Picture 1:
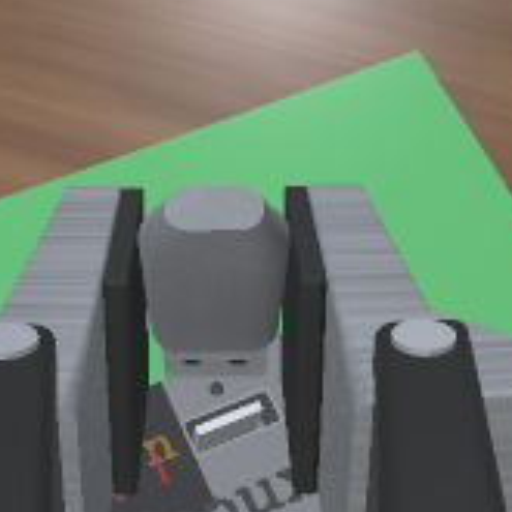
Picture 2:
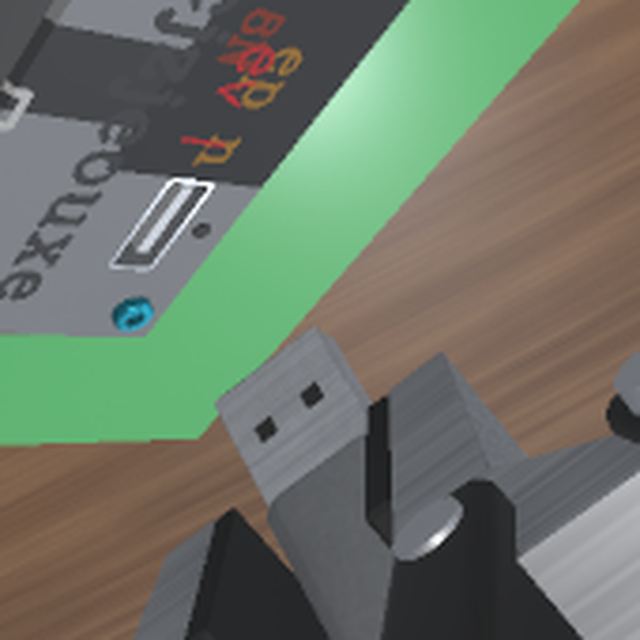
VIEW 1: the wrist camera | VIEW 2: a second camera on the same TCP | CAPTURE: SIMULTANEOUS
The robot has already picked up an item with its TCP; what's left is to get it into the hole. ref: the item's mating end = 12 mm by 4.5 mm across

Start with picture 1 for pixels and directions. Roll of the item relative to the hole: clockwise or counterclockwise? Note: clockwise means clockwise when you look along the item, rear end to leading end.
Clockwise
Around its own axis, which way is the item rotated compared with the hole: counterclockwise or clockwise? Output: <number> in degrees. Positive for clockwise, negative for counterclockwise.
24
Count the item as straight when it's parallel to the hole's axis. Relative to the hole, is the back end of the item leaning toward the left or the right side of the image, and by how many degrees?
Toward the left side, 2 degrees
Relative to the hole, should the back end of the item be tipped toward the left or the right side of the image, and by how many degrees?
Toward the right side, 2 degrees
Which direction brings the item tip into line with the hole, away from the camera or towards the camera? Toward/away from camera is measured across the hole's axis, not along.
Towards
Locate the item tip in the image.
[215, 360]
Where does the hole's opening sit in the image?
[232, 422]
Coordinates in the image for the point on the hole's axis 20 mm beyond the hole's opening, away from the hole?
[240, 372]
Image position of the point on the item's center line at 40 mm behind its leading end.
[214, 210]
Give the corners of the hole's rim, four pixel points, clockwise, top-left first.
[183, 423], [265, 390], [280, 420], [197, 454]
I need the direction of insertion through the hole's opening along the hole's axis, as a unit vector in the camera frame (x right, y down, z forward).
[0.00, 0.59, 0.81]
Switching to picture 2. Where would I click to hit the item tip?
[273, 369]
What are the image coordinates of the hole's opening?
[160, 225]
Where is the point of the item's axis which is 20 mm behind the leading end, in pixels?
[374, 548]
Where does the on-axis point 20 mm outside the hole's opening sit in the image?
[240, 389]
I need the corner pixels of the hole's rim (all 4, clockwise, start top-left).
[172, 181], [210, 185], [149, 267], [111, 264]
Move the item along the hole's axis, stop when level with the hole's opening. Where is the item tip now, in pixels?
[194, 213]
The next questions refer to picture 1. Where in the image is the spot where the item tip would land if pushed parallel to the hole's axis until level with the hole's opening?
[209, 409]
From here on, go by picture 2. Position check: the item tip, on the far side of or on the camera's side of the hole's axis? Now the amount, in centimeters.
Far side, 0.08 cm
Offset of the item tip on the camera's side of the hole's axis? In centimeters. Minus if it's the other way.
-0.08
